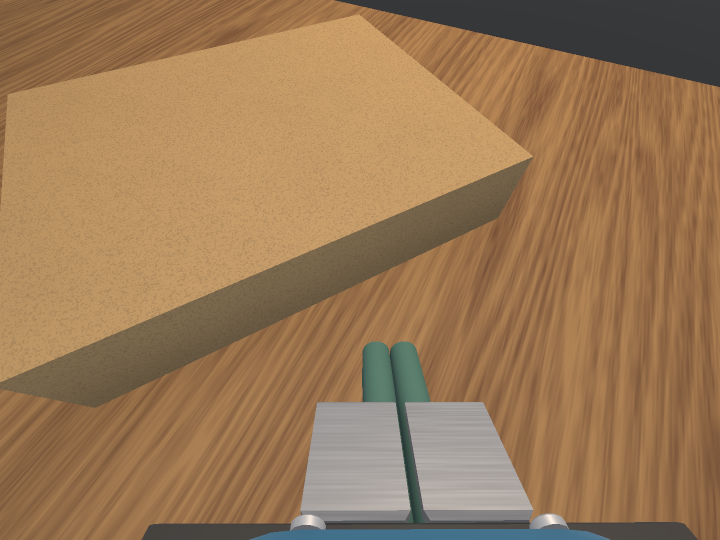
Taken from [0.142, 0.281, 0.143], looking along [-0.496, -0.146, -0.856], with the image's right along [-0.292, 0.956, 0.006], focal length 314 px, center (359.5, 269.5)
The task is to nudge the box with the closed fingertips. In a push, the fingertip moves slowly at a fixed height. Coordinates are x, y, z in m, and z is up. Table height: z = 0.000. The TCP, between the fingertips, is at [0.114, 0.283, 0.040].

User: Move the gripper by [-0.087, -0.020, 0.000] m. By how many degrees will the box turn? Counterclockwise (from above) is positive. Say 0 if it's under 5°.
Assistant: 13
